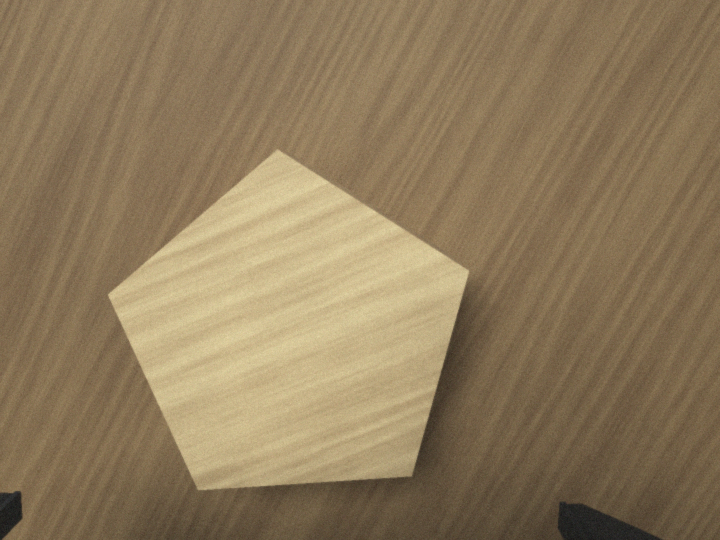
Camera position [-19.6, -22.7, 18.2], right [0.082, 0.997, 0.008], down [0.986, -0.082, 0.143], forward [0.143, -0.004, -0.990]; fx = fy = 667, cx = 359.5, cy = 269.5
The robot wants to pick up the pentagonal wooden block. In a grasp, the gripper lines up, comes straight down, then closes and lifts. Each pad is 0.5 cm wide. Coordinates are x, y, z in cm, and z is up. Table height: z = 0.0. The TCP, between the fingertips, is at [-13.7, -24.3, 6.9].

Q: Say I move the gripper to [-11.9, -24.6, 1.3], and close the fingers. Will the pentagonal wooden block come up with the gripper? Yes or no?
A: No

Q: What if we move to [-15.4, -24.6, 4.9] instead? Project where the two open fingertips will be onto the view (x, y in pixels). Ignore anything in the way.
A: [45, 382] and [514, 392]

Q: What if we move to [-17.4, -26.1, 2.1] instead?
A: [24, 273] and [422, 283]
